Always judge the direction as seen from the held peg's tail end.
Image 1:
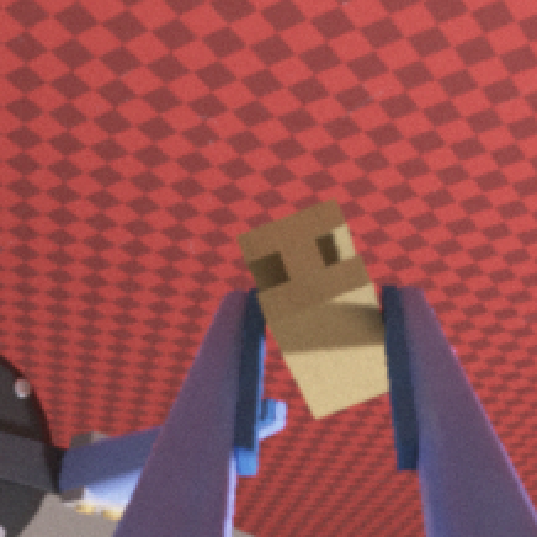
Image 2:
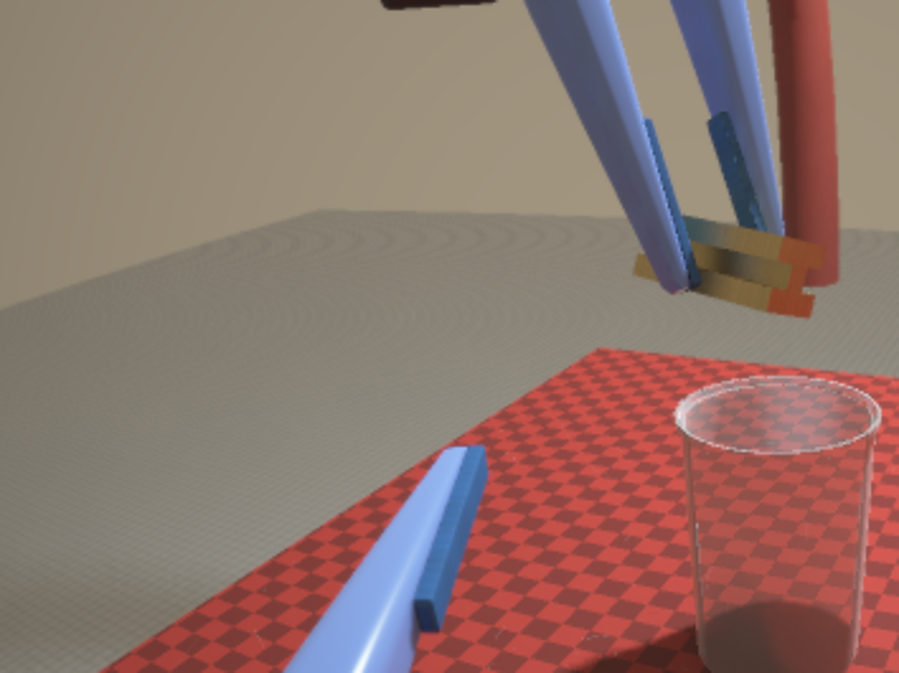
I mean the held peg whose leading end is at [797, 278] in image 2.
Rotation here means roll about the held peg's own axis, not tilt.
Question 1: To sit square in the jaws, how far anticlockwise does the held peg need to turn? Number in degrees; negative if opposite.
-18.1

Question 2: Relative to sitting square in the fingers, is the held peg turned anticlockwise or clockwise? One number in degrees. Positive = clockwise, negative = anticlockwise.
-18.1
